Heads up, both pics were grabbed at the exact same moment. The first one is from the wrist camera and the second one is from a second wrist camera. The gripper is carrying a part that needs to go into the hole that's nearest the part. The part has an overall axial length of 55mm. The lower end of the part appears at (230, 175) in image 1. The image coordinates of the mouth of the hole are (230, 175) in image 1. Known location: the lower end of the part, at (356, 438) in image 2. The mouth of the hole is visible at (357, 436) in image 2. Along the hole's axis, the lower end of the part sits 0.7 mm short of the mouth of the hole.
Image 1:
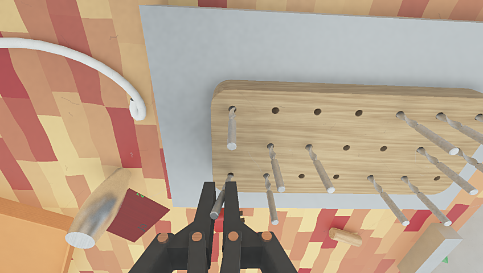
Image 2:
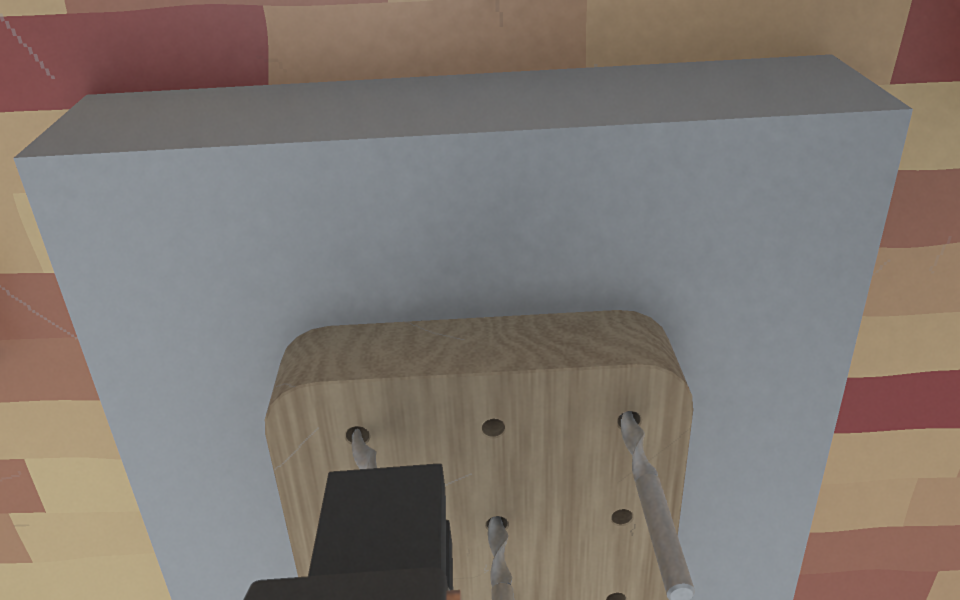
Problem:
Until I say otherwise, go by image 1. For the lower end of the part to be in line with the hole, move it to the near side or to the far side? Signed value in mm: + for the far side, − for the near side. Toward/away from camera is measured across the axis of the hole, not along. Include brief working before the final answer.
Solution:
Image 1: leading end at (230, 175), hole at (230, 175)
Image 2: leading end at (356, 438), hole at (357, 436)
Let g be the gap along the axis, d the offset away from image 1's camera, and s the offset to the right in image 1
s ≈ 0.0 mm
In image 1 it looks 0.5 mm out along the axis: 0.66 g + 0.75 d = 0.5
In image 2 it looks -0.1 mm across the axis (right is positive): -0.98 d + 0.21 s = -0.1
Solving: g = 0.6 mm, d = 0.1 mm
Final answer: -0.1
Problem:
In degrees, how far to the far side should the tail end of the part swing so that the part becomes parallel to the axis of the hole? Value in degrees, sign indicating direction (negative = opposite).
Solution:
20
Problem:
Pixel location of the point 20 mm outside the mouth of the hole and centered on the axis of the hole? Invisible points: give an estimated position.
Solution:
(230, 195)
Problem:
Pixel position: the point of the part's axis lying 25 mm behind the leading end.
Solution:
(224, 190)
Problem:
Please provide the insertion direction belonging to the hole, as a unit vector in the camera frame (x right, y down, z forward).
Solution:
[-0.03, -0.52, 0.85]
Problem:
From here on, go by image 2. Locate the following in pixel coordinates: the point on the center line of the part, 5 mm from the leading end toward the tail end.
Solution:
(363, 451)
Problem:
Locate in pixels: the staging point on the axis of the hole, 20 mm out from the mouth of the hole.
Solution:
(347, 511)
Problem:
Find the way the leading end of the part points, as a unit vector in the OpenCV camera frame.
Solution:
[-0.36, -0.35, 0.86]
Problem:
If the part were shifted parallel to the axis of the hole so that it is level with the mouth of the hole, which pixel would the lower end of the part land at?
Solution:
(357, 436)
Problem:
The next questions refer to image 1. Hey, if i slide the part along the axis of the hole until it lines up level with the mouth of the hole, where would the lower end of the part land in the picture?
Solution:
(230, 175)
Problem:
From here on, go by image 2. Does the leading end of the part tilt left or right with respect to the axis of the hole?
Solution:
left
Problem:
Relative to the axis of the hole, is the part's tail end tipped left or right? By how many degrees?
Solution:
18° right
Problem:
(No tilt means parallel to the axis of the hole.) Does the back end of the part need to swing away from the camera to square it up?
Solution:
Yes
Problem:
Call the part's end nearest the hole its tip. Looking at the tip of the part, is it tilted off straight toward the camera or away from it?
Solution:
Away
